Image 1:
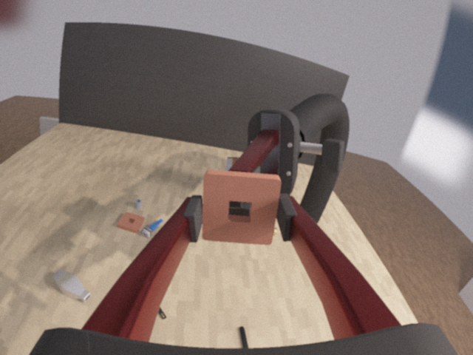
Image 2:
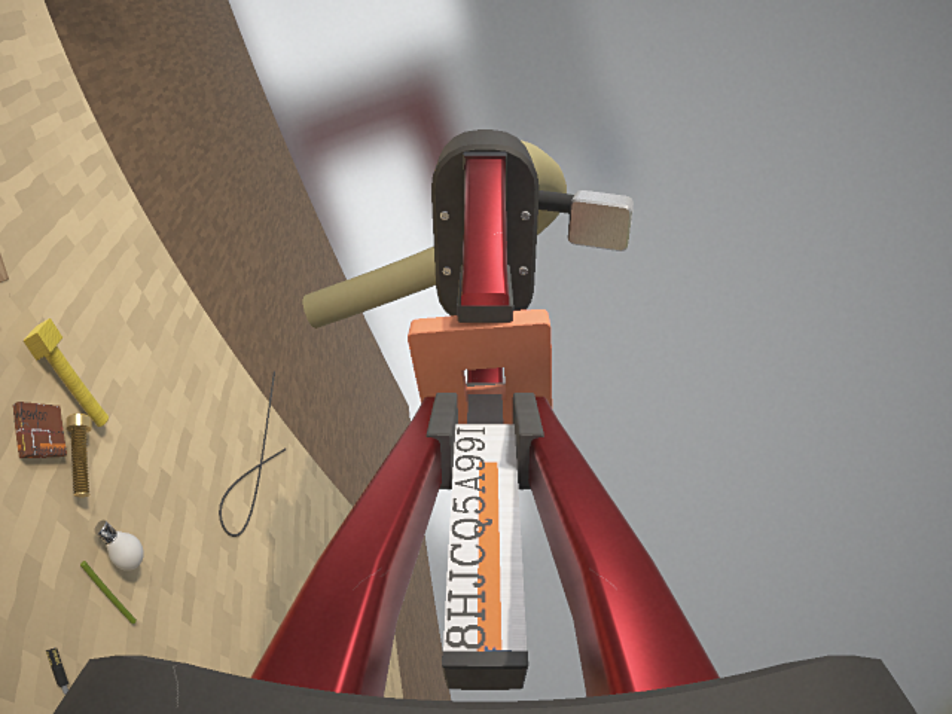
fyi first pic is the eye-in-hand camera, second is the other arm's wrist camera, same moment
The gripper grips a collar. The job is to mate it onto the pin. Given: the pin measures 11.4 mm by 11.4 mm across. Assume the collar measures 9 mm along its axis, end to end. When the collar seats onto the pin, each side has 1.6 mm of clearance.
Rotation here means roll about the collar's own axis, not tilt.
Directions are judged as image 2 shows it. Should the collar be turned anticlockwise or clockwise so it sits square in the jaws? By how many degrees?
clockwise, 5°
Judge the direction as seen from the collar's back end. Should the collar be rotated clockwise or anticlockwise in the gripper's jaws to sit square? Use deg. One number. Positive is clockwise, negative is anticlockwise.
-5
